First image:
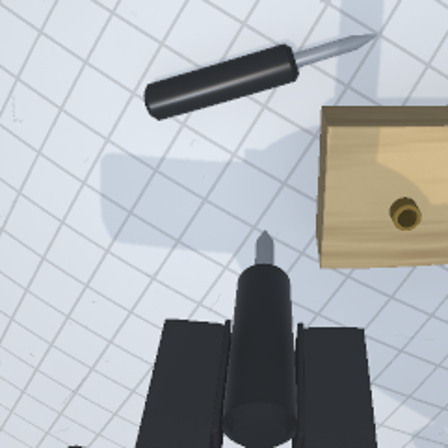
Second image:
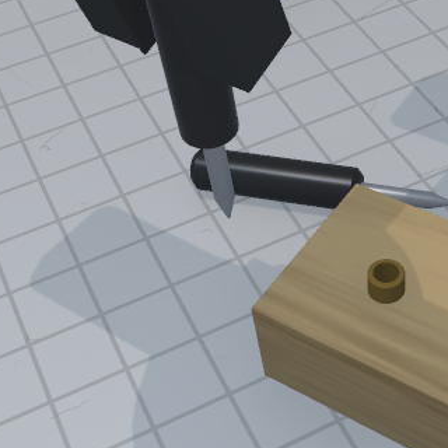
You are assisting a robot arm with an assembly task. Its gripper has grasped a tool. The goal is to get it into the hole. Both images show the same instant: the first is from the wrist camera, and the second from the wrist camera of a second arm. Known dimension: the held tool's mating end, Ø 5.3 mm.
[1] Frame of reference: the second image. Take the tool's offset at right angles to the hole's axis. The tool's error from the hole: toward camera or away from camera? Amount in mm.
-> Away from camera, 24.6 mm.
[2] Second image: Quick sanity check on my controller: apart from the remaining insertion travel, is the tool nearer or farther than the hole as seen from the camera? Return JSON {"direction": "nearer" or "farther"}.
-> {"direction": "farther"}
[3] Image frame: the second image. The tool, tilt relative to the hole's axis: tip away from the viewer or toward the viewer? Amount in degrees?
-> away, 2°
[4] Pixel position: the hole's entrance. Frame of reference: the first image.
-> x=407, y=218
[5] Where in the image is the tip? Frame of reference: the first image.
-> x=265, y=231
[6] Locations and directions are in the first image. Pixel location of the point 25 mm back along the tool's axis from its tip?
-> x=264, y=272
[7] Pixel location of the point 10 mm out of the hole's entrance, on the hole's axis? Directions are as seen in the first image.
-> x=414, y=231
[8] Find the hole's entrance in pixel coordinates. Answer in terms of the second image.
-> x=386, y=272
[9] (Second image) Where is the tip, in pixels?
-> x=229, y=217
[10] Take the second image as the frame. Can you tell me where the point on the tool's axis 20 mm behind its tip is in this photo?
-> x=217, y=162
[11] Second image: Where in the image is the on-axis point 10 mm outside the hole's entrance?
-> x=385, y=245
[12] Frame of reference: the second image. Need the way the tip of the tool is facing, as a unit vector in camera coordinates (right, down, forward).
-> [0.05, 0.59, 0.81]
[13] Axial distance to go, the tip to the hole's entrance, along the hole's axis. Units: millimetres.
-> 0.2 mm
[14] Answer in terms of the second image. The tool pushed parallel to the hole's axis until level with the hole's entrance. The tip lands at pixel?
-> x=229, y=217
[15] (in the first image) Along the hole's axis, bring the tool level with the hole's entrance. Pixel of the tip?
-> x=265, y=230
